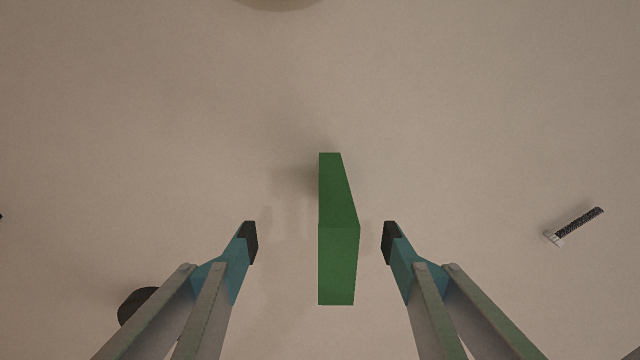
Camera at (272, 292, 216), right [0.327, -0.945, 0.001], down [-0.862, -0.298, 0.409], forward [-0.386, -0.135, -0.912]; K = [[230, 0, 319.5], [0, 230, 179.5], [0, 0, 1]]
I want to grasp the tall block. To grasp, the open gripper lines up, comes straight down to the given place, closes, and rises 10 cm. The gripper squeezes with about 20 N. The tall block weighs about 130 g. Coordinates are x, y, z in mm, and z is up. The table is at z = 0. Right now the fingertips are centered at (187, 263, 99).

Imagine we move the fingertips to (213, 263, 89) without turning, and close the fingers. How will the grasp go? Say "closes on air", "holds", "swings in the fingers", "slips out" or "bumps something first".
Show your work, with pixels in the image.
Open fingertips: (269, 192) and (395, 193)
Their height above the table: 89 mm
Way in: clear.
The fingers overlap it by 34 mm from their tips.
Width at the pads: 20 mm
Once gripped, the pads press on it head-on.
Weight: about 130 g
Center of mass: (331, 209), 26 mm horizontally from the middle of where it's gripped
The pads can hold that.
Answer: holds

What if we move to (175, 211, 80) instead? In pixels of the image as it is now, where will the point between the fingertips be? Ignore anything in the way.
(379, 250)

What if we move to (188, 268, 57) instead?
(313, 199)

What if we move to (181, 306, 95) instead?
(250, 220)

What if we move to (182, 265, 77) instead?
(314, 220)
